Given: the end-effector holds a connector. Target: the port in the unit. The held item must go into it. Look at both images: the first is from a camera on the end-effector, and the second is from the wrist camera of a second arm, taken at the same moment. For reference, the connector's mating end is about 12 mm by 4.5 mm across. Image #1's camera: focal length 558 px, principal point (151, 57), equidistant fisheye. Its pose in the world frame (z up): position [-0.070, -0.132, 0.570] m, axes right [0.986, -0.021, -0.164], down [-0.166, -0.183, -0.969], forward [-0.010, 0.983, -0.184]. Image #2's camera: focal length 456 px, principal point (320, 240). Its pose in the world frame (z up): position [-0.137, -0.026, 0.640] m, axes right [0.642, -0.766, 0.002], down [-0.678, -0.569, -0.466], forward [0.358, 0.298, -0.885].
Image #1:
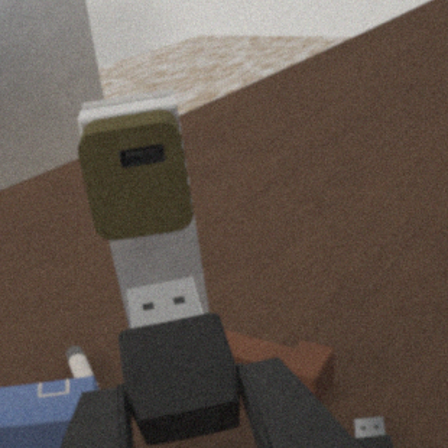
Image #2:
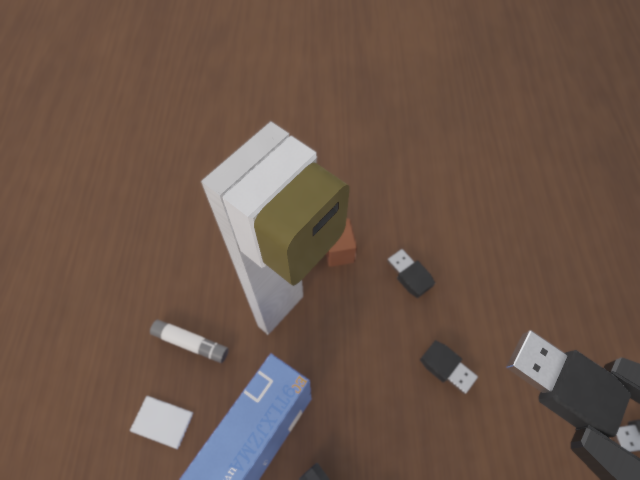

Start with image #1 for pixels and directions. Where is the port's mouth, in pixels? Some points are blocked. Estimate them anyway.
(142, 156)

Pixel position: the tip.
(160, 291)

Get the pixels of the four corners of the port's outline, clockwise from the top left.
(119, 151), (162, 144), (164, 160), (122, 167)

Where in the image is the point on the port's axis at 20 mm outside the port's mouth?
(142, 183)

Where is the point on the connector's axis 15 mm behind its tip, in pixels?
(174, 351)

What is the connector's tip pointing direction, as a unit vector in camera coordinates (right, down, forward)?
[-0.13, -0.29, 0.95]

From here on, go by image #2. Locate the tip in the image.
(518, 348)

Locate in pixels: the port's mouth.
(325, 219)

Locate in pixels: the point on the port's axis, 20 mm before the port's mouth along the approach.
(375, 254)

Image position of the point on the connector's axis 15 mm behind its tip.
(565, 381)

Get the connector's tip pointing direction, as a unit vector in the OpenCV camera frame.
[-0.81, -0.57, 0.15]

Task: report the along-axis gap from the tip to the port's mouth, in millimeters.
68.1

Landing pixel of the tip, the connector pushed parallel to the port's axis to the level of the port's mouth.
(331, 215)

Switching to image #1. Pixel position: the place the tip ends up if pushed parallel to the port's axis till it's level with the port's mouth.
(152, 158)

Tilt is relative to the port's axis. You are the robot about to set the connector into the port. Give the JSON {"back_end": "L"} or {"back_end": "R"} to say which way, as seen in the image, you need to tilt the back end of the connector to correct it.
{"back_end": "L"}

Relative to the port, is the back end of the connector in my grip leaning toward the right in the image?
Yes

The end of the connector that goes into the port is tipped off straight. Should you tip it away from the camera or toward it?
away

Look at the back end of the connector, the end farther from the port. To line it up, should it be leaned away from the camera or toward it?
Toward it
